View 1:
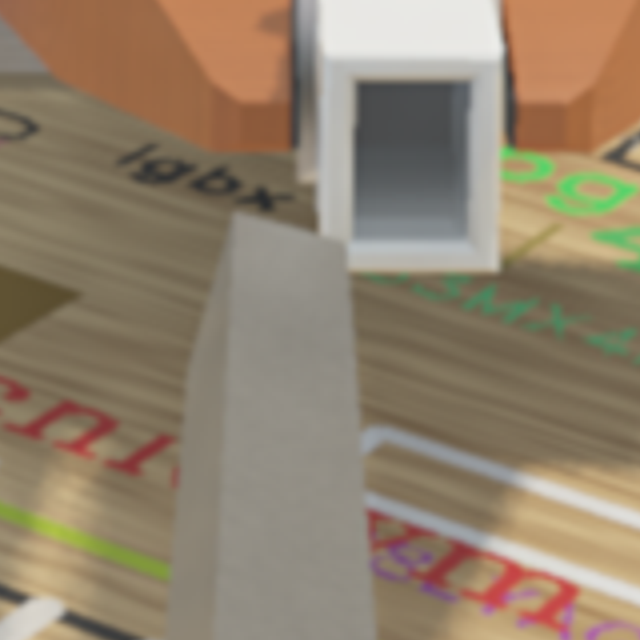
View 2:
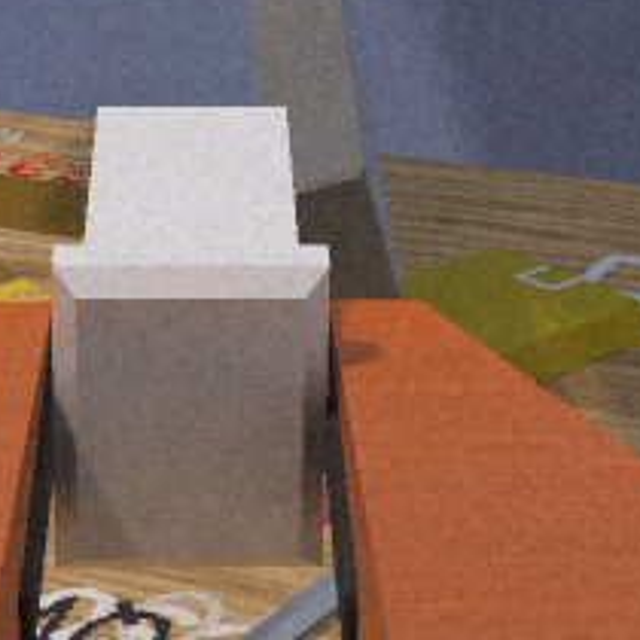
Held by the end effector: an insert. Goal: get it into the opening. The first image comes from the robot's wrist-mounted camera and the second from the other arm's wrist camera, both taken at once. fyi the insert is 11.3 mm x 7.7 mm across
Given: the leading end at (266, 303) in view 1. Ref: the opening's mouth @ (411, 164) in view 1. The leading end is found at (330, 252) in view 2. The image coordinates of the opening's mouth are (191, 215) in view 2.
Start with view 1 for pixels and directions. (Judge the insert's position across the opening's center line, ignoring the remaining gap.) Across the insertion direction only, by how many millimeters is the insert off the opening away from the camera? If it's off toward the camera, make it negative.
+6 mm
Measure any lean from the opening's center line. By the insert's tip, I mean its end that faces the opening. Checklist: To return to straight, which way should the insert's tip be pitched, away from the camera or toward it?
The tip should be pitched 3.3° toward the camera.
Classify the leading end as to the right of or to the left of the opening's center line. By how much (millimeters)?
Left, 10 mm
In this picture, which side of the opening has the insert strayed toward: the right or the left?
It has strayed toward the left.
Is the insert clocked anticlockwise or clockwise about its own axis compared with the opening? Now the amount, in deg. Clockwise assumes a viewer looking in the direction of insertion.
Clockwise, 15.9°
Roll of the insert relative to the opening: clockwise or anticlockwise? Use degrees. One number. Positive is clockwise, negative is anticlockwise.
+15.9
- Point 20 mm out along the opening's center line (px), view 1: (423, 260)
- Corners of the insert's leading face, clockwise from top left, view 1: (239, 218), (337, 245), (293, 388), (197, 361)
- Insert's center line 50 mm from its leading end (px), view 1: (263, 580)
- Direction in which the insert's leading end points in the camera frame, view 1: [-0.04, -0.21, 0.98]
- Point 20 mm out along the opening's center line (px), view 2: (192, 105)
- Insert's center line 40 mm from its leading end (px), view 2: (308, 30)
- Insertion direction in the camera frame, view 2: [0.04, 0.29, -0.95]
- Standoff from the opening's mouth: 9 mm
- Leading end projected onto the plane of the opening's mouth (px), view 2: (337, 310)
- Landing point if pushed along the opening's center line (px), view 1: (267, 258)
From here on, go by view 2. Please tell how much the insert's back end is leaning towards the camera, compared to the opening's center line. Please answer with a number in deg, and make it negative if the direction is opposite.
+3.3
